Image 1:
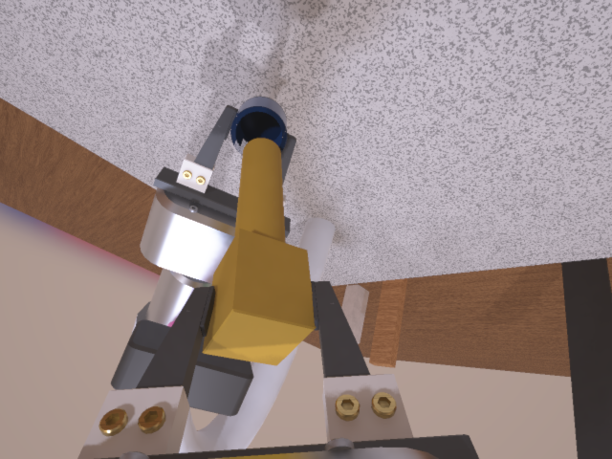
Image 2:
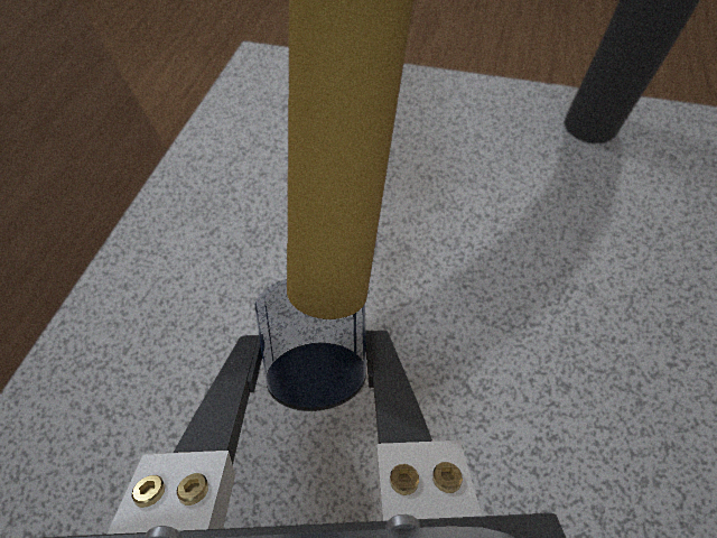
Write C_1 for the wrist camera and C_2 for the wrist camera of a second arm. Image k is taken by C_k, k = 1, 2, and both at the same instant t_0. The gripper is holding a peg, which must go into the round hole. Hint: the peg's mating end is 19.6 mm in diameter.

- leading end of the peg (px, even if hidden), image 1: x=262, y=153
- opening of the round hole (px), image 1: x=259, y=135
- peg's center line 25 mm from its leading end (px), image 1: x=261, y=181
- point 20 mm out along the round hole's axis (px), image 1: x=256, y=147
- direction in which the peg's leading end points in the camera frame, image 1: [-0.08, -0.69, 0.72]
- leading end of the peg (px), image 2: x=326, y=297
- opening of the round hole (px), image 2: x=310, y=298
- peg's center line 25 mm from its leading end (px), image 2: x=334, y=207
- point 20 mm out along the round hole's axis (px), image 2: x=304, y=226
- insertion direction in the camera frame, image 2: [0.02, 0.90, 0.43]
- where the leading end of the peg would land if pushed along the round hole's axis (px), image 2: x=327, y=310
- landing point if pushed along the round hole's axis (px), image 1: x=262, y=150
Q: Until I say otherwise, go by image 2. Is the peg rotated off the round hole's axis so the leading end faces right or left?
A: left
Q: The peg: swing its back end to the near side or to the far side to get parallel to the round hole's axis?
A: far side
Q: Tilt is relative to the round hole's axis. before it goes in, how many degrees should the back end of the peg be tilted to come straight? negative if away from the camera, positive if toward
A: -11°
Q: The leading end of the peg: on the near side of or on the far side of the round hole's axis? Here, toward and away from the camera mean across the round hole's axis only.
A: near side
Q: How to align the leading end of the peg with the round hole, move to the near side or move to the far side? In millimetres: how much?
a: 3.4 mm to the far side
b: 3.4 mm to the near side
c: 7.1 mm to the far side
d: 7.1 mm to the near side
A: c
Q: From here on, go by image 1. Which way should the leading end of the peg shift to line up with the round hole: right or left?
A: left
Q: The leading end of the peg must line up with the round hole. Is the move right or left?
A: left
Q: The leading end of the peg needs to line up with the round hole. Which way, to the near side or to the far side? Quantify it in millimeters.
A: near side, 7.6 mm
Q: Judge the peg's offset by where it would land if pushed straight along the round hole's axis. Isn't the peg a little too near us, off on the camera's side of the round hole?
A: No
